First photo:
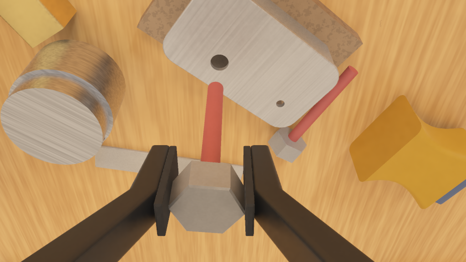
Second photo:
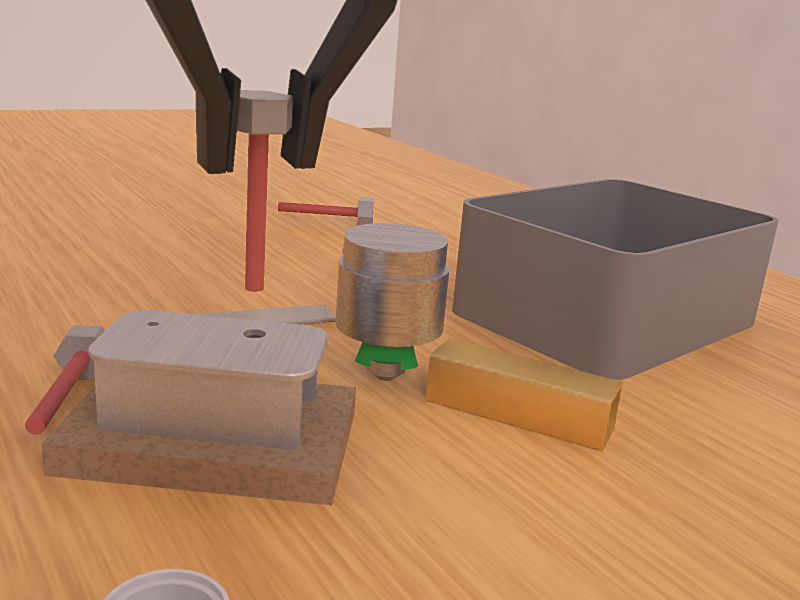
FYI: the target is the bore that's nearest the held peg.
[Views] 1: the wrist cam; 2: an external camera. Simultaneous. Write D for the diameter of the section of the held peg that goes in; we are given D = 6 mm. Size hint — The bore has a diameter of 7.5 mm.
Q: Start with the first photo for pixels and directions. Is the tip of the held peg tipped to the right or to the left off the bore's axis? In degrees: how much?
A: 0°
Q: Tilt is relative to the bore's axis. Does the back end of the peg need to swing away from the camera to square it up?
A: Yes
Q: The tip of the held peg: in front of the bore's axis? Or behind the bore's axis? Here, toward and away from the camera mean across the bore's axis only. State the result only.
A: Behind
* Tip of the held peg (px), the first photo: [215, 88]
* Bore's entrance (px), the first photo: [219, 62]
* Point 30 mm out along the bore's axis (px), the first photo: [216, 105]
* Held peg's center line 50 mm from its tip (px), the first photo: [209, 180]
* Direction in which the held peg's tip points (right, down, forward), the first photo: [0.00, -0.61, 0.79]
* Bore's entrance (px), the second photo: [254, 333]
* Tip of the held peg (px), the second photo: [254, 288]
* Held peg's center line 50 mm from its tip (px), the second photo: [258, 133]
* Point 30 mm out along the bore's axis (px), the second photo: [256, 245]
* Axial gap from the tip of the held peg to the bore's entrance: 14 mm
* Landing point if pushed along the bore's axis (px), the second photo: [253, 329]
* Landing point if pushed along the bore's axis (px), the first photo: [217, 69]
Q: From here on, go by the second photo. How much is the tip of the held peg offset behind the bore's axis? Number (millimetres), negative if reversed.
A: 3
